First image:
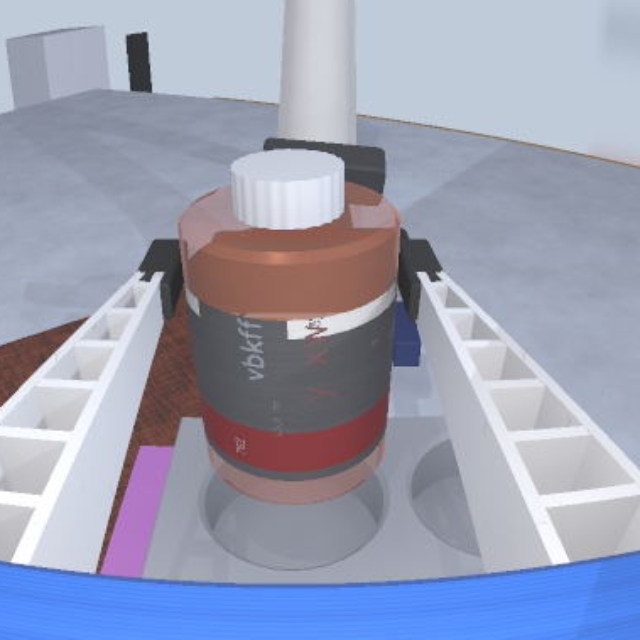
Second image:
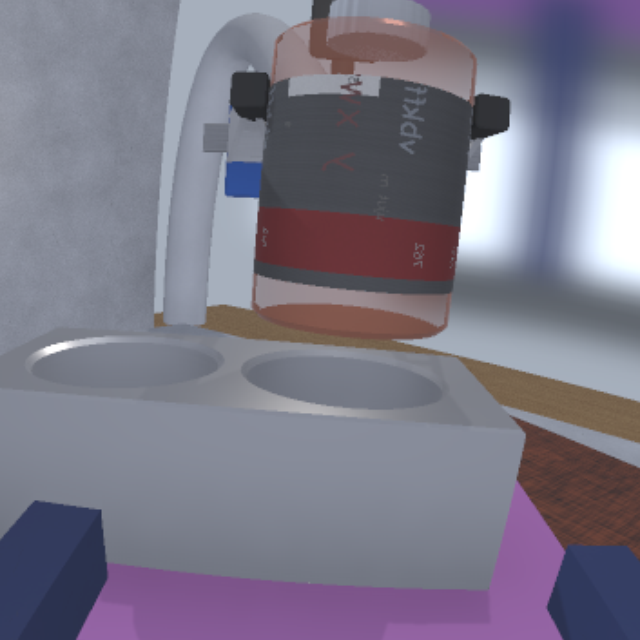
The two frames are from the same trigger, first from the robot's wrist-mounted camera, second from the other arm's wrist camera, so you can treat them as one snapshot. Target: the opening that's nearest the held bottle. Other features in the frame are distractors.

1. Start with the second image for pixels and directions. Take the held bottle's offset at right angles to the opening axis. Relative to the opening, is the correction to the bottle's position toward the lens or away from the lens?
Away from the lens

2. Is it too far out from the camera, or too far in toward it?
Too far in toward the camera, 5.7 mm.

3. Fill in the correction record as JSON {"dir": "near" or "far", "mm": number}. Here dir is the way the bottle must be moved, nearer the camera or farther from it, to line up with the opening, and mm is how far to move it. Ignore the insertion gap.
{"dir": "far", "mm": 5.7}
